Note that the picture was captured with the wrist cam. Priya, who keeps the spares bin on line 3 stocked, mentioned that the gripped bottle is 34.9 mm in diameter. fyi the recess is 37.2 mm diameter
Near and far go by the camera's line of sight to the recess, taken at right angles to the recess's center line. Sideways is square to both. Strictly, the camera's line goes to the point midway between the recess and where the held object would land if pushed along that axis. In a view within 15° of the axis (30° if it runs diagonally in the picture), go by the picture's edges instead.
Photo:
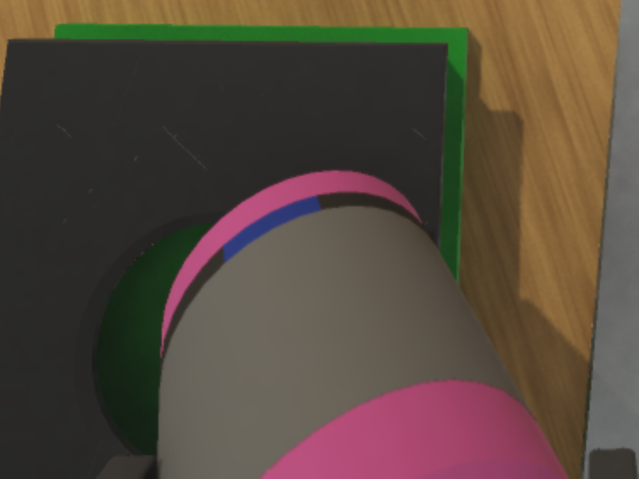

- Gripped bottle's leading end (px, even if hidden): (303, 283)
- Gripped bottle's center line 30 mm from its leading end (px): (347, 453)
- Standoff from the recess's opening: 10.5 mm
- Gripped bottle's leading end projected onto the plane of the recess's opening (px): (328, 253)
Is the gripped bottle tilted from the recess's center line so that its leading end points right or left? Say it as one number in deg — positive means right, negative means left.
-30
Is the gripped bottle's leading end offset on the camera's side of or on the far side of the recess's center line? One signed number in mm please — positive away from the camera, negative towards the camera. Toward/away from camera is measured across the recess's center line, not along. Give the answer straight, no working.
-22.5
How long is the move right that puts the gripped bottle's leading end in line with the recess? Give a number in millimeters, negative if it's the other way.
-4.0
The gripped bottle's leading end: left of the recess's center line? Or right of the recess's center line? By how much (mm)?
Right, 4.0 mm
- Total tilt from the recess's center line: 32 degrees
